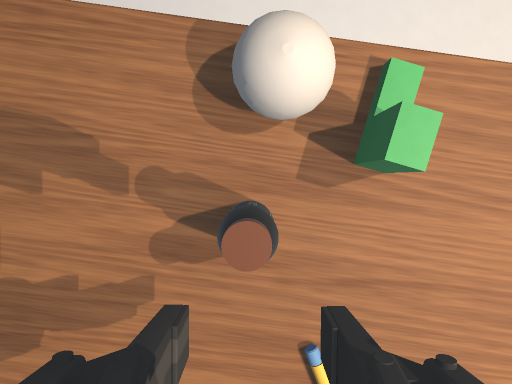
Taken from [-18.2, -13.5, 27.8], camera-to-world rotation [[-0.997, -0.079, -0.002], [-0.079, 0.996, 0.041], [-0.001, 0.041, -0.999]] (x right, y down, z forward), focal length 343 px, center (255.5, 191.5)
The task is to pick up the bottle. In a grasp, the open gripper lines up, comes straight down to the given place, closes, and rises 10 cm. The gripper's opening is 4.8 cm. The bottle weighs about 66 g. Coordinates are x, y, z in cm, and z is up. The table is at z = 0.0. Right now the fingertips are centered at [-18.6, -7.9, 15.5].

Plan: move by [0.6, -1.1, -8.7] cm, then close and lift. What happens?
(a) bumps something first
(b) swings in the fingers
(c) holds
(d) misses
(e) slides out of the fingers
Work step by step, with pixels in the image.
Open fingertips: [207, 250] and [285, 250]
Their height above the table: 6.7 cm
Way in: clear.
The fingers overlap it by 2.4 cm from their tips.
Width at the pads: 3.4 cm
Once gripped, the pads press on it about 25° from head-on.
Weight: about 66 g
Center of mass: [248, 232], 0.7 cm horizontally from the middle of where it's gripped
The pads can hold that.
Answer: c

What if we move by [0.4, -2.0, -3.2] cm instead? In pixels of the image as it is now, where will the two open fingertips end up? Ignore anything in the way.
[196, 255] and [301, 256]

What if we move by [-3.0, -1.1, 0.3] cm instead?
[274, 311] and [408, 312]
